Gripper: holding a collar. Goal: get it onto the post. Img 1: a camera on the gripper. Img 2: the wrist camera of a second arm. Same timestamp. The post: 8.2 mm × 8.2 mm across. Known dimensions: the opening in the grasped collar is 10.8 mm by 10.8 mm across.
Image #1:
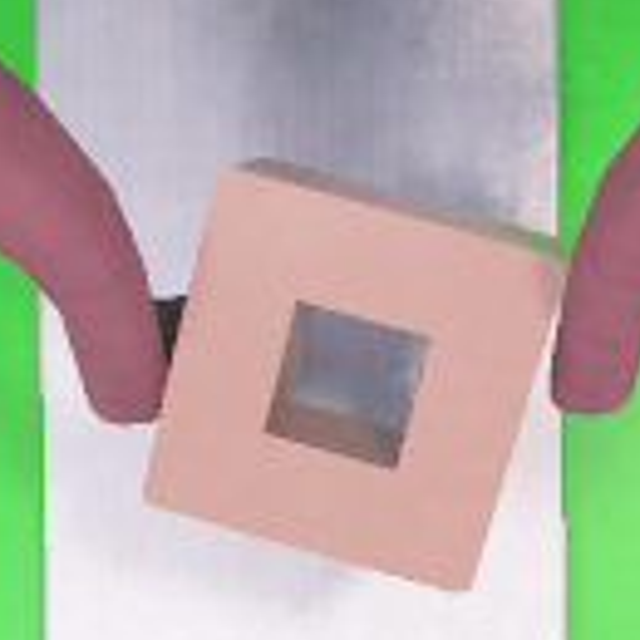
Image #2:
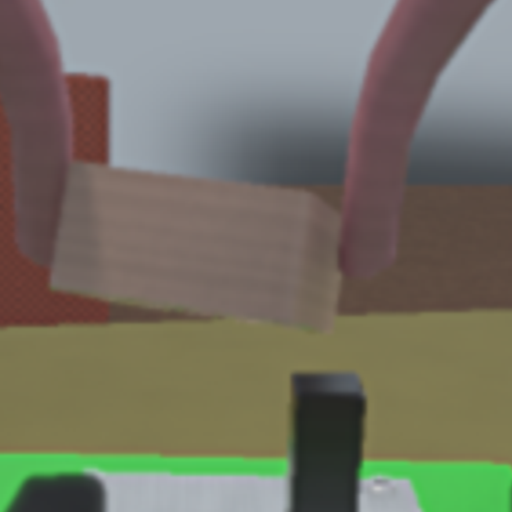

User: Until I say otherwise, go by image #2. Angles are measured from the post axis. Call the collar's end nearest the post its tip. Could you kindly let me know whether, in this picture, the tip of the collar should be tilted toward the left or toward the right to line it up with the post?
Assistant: The tip should be tilted toward the right.

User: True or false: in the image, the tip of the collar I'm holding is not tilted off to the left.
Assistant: False

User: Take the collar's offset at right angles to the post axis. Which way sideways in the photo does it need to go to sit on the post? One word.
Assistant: right

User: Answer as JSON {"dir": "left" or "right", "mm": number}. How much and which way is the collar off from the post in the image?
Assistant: {"dir": "left", "mm": 15.4}

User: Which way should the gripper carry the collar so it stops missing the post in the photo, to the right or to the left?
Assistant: It should carry it to the right.

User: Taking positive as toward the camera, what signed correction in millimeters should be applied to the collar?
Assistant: +1.7 mm

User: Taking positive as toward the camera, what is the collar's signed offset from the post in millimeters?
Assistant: -1.7 mm

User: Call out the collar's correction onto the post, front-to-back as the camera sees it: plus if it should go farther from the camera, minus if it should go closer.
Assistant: -1.7 mm

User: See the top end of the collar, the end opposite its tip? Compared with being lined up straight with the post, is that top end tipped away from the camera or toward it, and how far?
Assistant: Away from the camera, 17 degrees.

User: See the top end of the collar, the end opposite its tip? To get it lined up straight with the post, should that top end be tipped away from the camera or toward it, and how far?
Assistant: Toward the camera, 17 degrees.

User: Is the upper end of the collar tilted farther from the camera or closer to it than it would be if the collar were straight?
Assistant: farther
